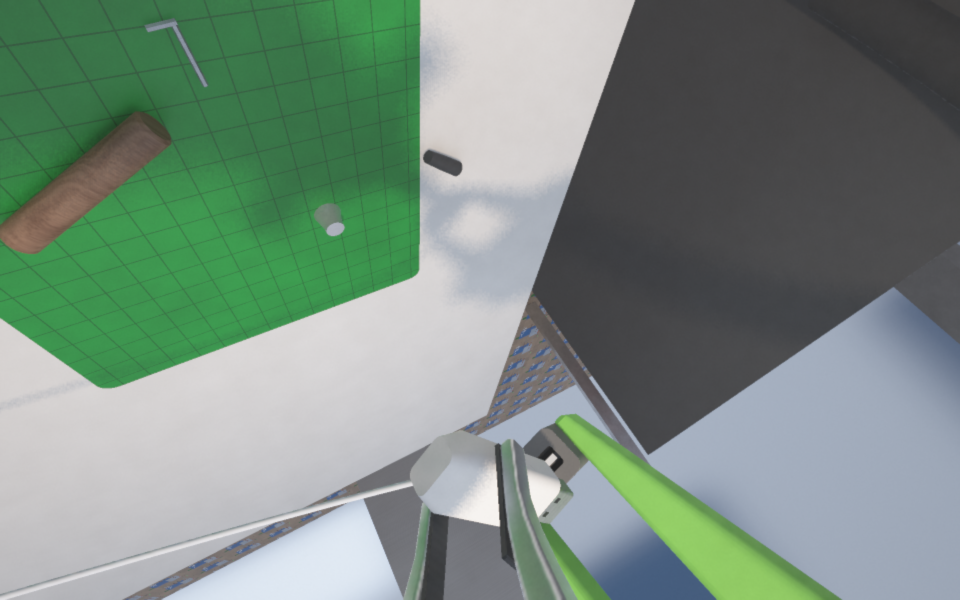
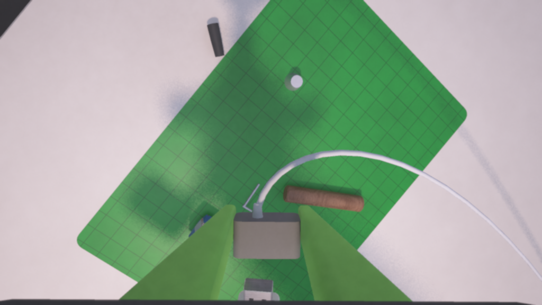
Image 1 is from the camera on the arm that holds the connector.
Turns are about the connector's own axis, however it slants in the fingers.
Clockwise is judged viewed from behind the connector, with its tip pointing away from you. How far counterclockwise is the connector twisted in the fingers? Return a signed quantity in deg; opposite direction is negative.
13

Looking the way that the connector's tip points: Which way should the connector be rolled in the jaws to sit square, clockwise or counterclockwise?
Clockwise
